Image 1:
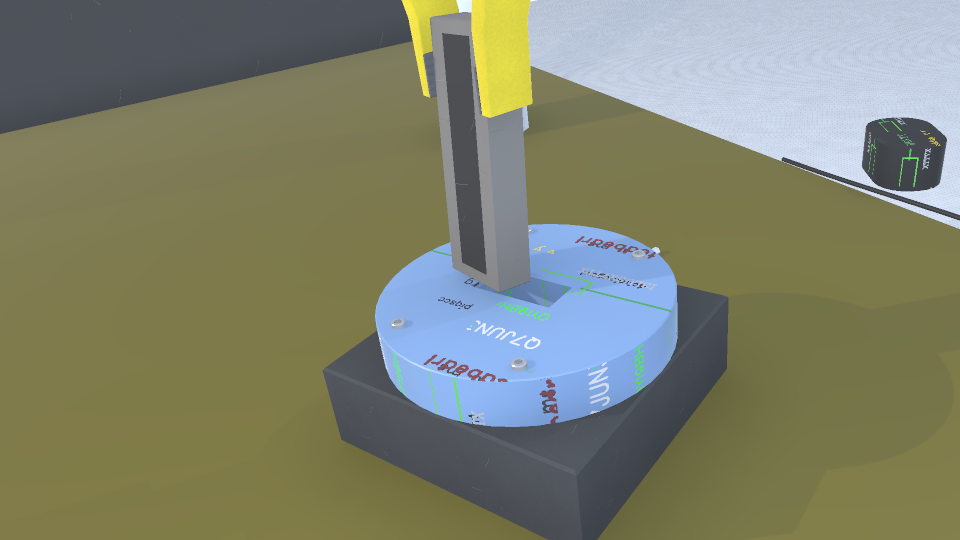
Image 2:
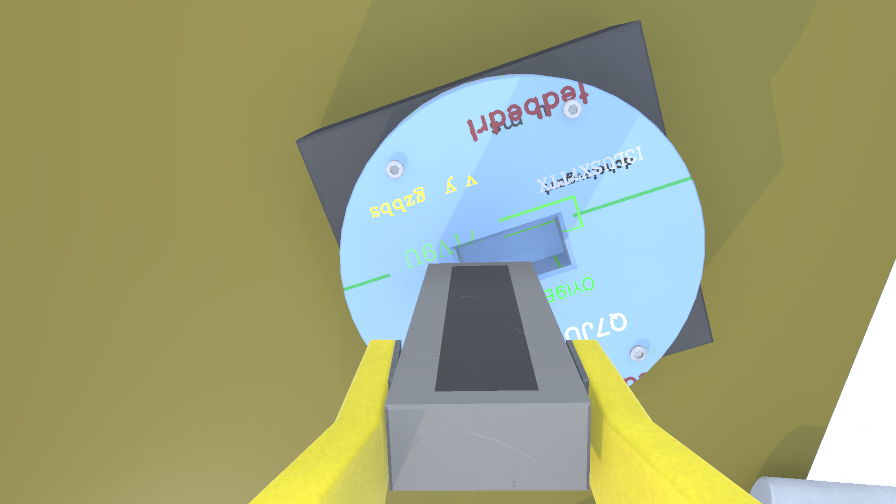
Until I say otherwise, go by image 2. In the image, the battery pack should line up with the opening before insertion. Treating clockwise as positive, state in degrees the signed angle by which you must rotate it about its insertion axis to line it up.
-16.9°

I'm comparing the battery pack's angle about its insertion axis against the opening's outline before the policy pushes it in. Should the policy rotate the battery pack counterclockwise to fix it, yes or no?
Yes.

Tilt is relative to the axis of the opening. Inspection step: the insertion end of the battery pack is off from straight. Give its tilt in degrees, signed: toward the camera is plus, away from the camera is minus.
-5.8°

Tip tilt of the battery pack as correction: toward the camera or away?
As correction, the tip should be tilted 5.8° toward the camera.

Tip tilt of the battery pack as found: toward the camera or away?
As found, the tip is tilted 5.8° away from the camera.

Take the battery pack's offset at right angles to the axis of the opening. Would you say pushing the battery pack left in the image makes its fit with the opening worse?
Yes

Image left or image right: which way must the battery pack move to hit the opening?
Image right

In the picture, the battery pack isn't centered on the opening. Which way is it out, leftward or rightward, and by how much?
Leftward, 12.0 mm

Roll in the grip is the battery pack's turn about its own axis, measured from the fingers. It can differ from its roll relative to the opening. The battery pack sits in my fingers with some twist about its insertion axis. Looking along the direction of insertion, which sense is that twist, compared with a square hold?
Counterclockwise

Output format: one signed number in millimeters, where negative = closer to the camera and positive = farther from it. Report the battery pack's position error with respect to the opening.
4.9
